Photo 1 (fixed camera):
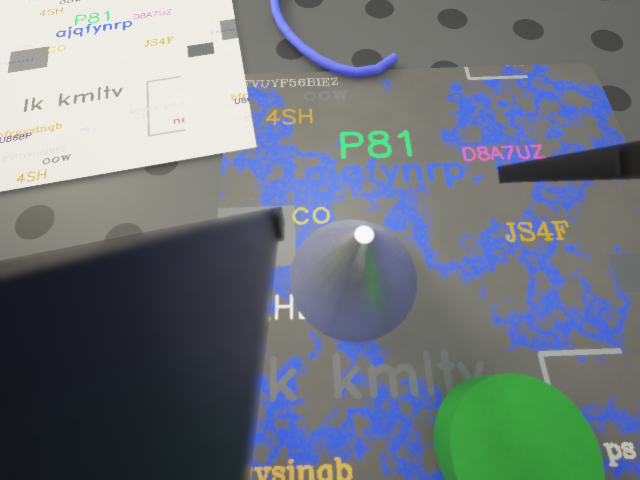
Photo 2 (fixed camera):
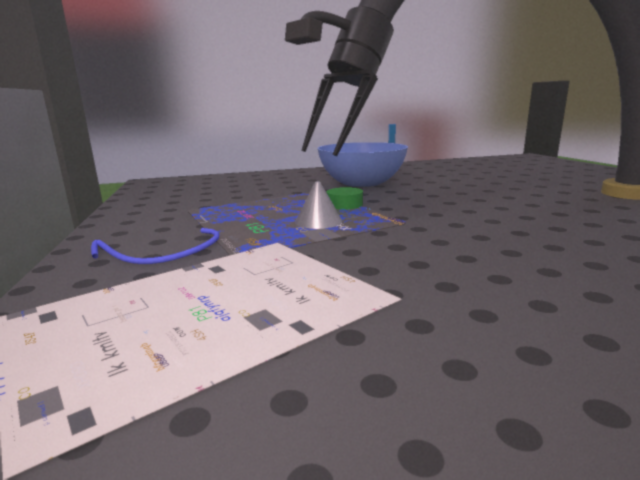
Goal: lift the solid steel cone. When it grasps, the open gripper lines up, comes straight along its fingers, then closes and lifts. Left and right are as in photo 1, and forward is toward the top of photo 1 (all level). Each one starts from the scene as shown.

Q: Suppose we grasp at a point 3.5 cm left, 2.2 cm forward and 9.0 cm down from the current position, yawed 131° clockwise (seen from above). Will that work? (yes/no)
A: no

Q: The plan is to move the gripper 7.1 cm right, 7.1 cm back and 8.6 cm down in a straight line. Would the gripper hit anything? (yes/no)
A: yes

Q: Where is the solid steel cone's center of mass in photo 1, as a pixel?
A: (355, 267)

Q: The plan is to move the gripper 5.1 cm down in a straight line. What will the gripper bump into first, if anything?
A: Nothing

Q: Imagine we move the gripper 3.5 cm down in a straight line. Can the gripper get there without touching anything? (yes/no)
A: yes

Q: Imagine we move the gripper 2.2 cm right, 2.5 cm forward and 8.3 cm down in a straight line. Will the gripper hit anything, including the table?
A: Yes.

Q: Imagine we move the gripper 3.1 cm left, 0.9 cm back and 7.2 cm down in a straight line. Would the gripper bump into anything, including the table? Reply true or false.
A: true
